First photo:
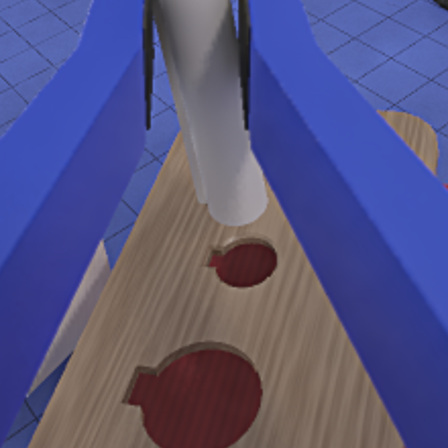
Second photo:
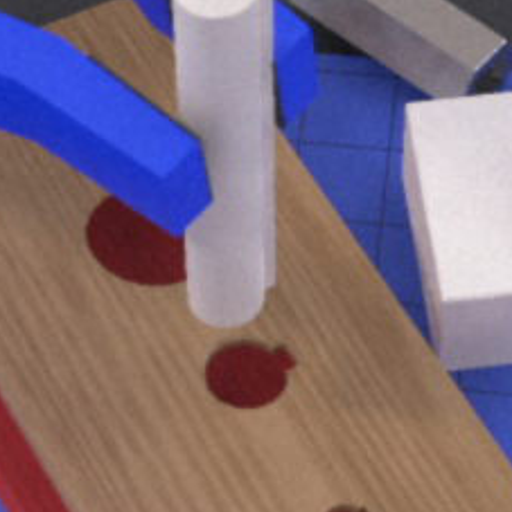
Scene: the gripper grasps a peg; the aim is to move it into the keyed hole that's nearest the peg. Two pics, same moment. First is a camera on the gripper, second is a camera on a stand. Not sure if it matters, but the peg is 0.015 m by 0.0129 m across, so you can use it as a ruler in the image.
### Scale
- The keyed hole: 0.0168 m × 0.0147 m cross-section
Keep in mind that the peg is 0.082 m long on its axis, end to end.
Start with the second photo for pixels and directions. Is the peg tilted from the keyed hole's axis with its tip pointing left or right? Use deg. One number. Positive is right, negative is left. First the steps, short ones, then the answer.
Tip at (226, 296)
50 mm back along its center line: (220, 116)
If it were straight, that would be at (242, 115)
The difference has a component of 22.1 px left
At about 6.42 px/mm, that's 22.1 / 6.42 = 3.4 mm
Its rear end leans asin(3.4 / 50) = 4° that way, so its tip points right
=> 4

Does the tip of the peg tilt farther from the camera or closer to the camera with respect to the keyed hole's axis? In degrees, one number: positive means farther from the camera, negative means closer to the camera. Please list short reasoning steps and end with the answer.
If it were straight, the peg would be seen about 35° from end-on
It's seen about 34° from end-on
Its rear end leans 35 - 34 = 1° closer to the camera, so its tip points farther from the camera
=> 1
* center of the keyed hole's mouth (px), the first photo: (245, 259)
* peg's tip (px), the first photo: (237, 202)
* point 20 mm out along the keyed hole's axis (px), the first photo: (227, 196)
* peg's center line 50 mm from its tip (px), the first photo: (198, 14)
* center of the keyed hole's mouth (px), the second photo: (246, 371)
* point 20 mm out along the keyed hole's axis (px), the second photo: (253, 307)
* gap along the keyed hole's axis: 21.6 mm
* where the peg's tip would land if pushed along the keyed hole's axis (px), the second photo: (219, 365)
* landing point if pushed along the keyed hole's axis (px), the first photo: (256, 272)

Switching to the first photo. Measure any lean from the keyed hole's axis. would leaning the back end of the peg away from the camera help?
yes

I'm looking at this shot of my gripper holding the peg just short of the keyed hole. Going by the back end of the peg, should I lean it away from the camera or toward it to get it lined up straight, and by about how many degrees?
Away from the camera, 3°

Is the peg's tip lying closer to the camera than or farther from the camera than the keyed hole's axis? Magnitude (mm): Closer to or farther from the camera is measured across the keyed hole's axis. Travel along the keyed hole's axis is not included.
closer, 4.5 mm

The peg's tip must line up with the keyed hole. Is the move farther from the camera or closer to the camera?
farther
